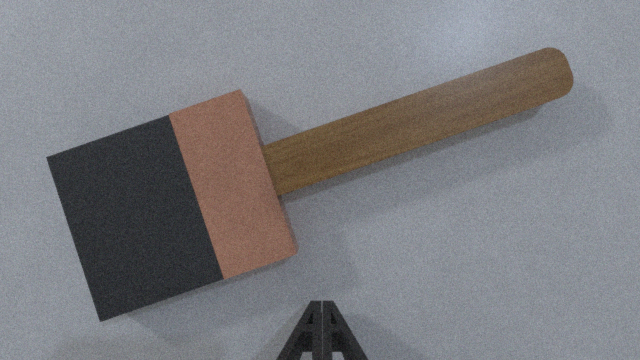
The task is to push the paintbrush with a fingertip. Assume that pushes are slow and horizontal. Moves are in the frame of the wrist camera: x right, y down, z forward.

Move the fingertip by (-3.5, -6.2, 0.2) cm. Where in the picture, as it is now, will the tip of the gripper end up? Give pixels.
(226, 134)

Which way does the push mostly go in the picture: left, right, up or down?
up

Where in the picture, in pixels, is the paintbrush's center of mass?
(262, 175)

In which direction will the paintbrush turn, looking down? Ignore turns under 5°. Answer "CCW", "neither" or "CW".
CW

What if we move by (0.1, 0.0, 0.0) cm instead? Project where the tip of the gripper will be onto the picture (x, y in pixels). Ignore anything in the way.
(324, 306)
